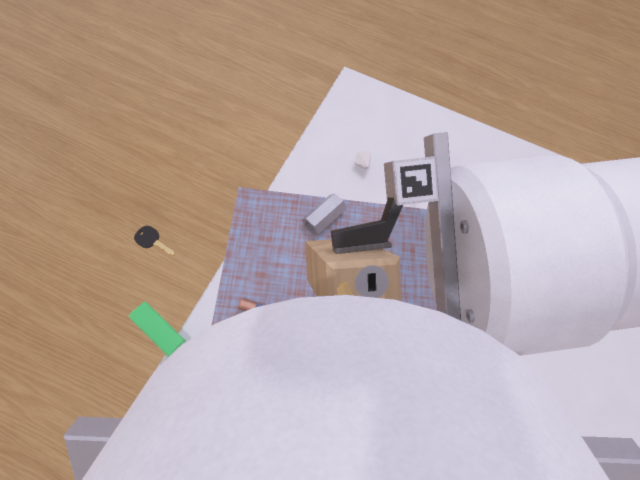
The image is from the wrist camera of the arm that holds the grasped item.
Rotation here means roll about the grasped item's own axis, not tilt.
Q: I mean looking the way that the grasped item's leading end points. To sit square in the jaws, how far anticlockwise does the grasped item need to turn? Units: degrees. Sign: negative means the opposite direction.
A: -28

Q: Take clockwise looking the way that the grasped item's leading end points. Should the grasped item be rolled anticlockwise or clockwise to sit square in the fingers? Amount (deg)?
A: clockwise, 28°
